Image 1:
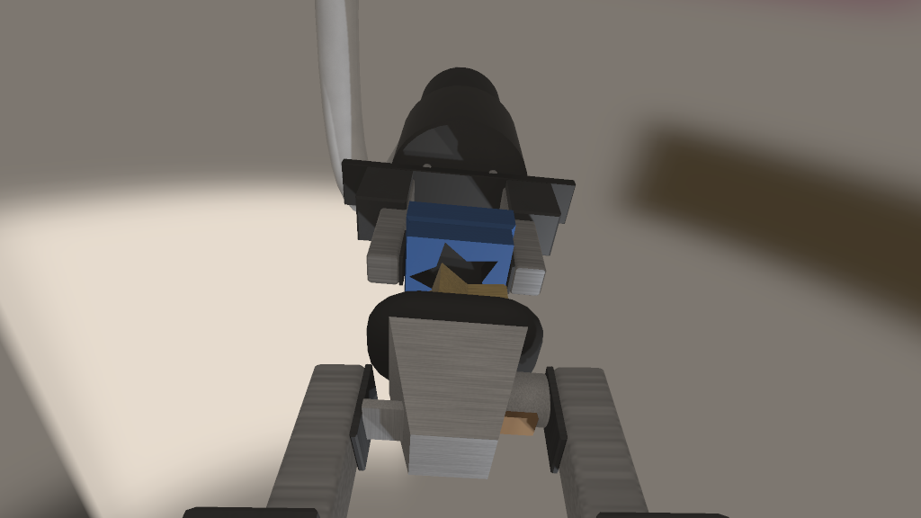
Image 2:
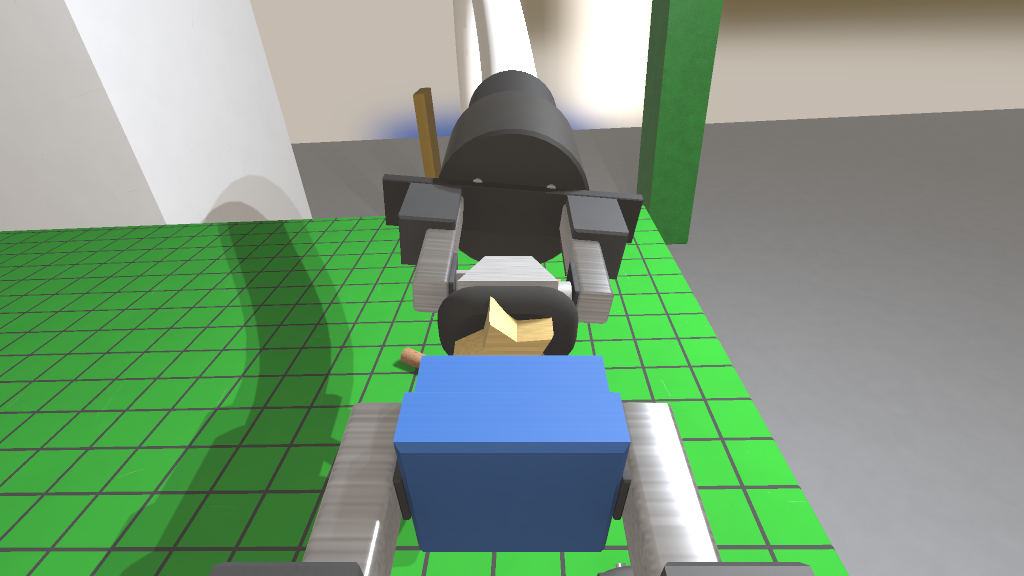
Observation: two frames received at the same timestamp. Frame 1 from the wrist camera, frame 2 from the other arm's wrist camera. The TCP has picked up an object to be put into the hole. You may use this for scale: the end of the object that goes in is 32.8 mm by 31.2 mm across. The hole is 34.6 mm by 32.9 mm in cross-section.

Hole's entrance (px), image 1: (456, 280)
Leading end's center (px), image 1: (455, 305)
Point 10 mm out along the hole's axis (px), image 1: (455, 297)
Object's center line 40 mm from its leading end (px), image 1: (452, 424)
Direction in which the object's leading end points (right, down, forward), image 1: [0.01, -0.60, 0.80]
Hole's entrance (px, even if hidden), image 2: (512, 410)
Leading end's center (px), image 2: (507, 361)
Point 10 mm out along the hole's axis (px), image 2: (512, 378)
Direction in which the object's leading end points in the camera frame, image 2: [0.00, 0.60, -0.80]
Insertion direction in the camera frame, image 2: [0.00, 0.61, -0.80]
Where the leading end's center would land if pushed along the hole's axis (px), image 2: (506, 453)
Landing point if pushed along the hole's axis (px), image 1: (456, 243)
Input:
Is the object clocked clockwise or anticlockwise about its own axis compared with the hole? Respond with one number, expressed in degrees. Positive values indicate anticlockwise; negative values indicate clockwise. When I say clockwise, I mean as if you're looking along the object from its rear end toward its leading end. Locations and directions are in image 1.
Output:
0
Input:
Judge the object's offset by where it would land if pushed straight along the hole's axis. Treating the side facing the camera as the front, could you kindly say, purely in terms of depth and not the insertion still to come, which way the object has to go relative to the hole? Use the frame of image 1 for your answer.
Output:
Toward the back
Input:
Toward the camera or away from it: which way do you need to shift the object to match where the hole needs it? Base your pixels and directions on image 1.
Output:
Away
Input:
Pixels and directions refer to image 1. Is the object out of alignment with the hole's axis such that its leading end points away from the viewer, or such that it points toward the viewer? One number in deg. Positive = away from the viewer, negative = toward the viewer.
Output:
0
